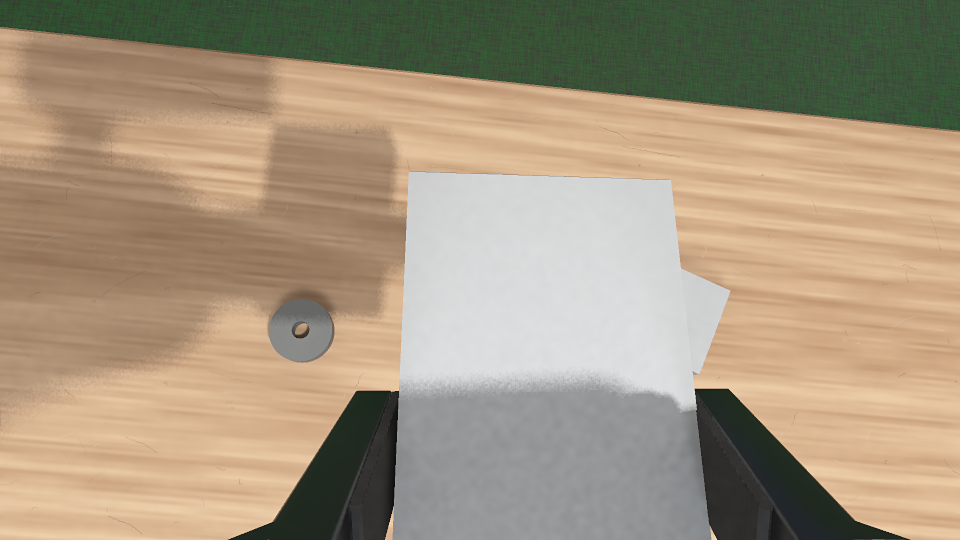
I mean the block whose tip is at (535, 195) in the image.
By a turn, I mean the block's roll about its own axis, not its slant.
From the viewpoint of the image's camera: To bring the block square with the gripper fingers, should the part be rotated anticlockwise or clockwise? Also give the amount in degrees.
anticlockwise, 5 deg
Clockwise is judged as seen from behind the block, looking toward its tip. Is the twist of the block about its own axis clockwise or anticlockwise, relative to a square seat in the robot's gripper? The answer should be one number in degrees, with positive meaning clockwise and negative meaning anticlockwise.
5
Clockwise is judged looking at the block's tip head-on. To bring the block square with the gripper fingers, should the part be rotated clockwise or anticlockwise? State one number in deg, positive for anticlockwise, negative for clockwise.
-5
